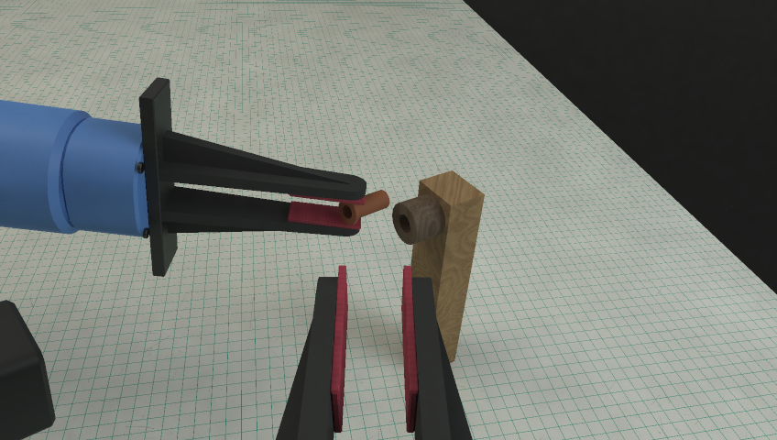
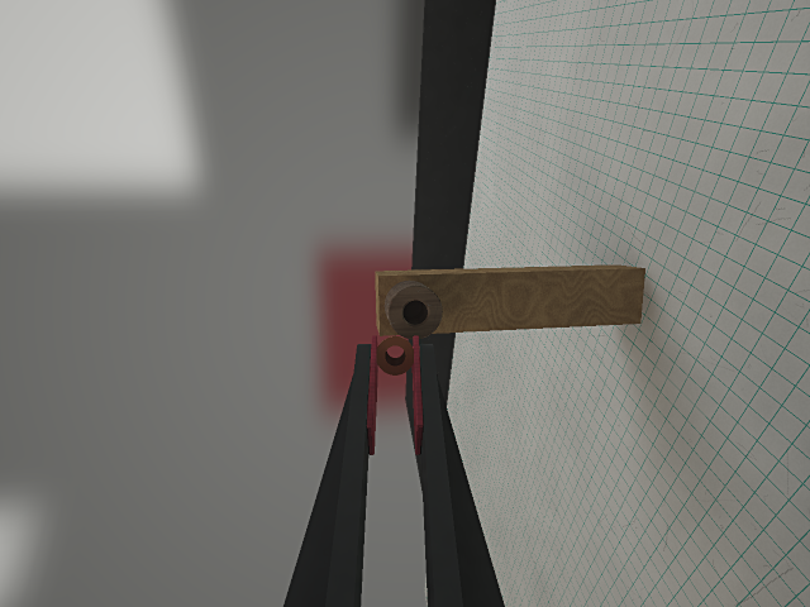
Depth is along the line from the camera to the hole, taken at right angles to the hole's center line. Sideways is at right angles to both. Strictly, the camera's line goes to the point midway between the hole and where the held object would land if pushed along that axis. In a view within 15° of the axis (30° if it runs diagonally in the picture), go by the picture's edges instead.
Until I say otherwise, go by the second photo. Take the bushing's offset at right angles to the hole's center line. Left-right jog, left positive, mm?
-14 mm
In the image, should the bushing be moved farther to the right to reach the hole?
Yes
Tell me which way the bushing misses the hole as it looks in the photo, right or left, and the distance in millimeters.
Left, 14 millimeters
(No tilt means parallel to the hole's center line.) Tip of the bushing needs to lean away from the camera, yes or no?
No
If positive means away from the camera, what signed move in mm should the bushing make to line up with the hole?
-7 mm
